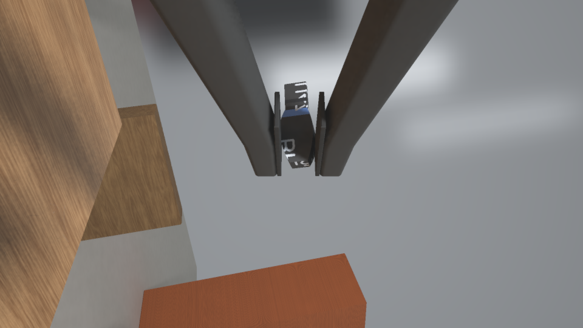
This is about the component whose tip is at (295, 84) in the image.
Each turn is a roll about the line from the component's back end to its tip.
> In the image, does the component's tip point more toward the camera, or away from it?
away
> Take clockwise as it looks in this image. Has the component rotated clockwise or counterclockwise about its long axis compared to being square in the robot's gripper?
counterclockwise
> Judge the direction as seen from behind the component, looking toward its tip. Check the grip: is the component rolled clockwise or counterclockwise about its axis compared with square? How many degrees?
counterclockwise, 10 degrees
